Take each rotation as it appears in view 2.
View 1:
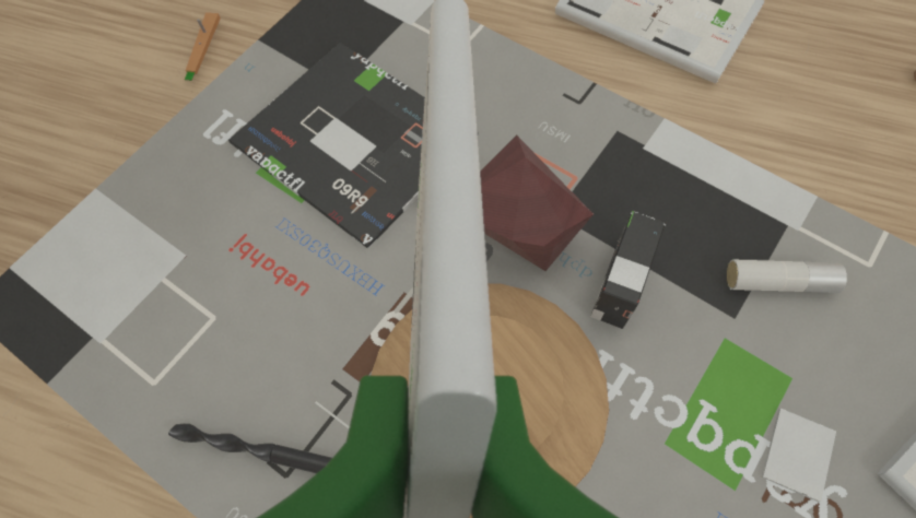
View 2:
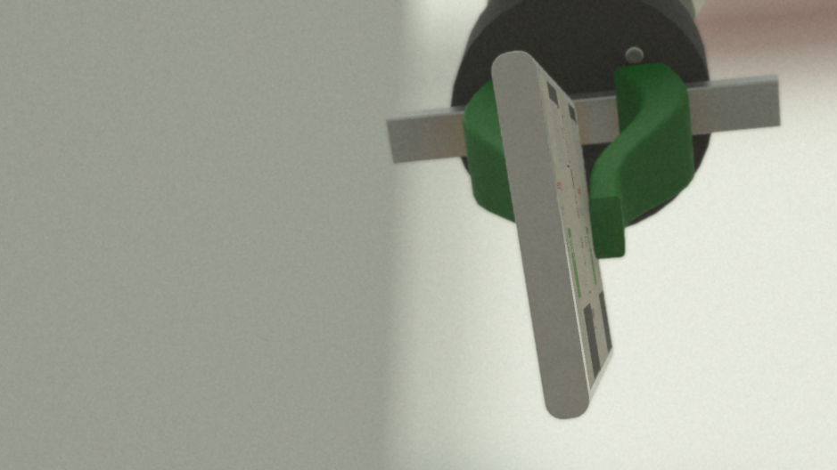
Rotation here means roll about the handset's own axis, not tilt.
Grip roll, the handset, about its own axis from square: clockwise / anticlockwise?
anticlockwise
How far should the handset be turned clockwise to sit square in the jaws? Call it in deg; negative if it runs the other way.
4
